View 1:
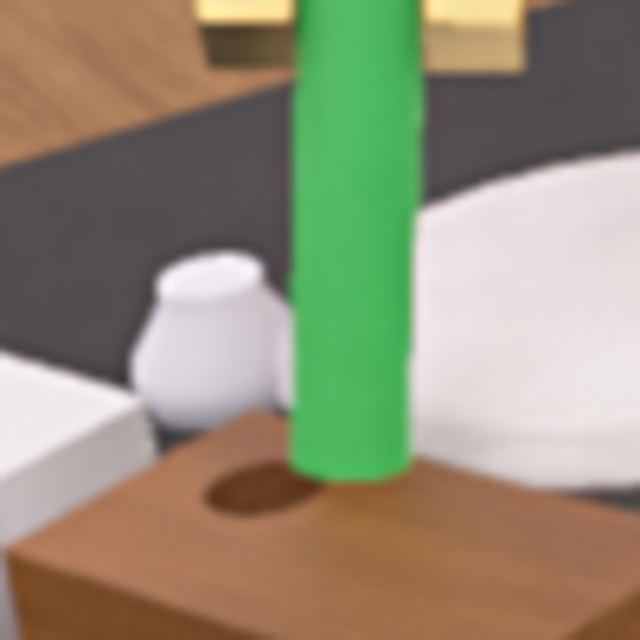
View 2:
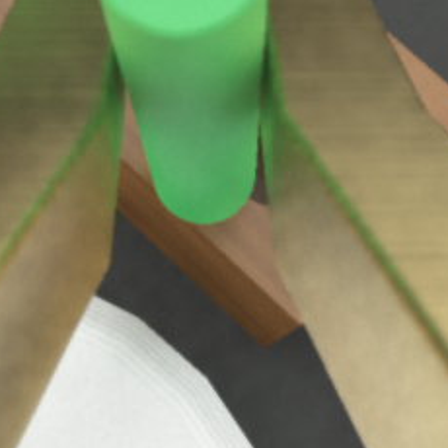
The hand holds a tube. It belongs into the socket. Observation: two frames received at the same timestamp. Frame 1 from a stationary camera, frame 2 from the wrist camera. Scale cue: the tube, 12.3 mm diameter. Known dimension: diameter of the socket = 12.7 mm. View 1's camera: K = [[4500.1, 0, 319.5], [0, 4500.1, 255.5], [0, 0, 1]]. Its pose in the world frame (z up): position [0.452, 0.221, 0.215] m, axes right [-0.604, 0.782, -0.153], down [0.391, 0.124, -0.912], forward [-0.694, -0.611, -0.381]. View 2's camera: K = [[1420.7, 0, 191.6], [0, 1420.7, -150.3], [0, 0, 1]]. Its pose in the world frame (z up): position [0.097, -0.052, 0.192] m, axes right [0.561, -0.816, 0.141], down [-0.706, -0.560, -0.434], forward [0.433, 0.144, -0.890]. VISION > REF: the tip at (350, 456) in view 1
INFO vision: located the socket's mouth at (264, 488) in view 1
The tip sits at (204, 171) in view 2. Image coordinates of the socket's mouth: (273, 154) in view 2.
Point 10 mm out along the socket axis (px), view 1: (248, 398)
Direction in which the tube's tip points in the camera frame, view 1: [-0.02, 0.94, 0.35]
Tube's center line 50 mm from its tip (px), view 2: (192, 62)
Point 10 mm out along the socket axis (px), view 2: (289, 133)
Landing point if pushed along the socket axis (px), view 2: (202, 173)
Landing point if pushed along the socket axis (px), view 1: (352, 467)

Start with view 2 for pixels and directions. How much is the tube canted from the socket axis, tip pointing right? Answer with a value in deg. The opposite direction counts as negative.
+10

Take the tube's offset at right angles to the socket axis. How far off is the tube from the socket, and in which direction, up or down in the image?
3 mm down

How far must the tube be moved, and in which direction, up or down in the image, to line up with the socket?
3 mm up

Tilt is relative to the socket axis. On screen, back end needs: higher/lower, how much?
Higher, 3°

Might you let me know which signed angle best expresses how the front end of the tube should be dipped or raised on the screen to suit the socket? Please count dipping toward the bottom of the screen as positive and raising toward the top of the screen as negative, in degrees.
+3°
